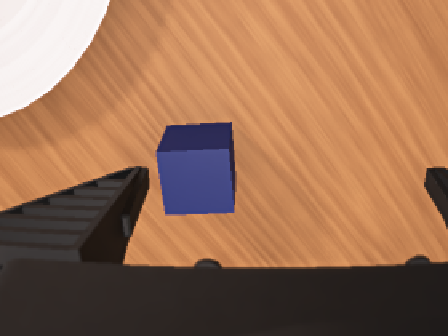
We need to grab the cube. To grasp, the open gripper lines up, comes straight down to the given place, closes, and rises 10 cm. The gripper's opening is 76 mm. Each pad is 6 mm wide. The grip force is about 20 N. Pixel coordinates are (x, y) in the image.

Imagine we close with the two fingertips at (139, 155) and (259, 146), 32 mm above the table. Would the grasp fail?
No
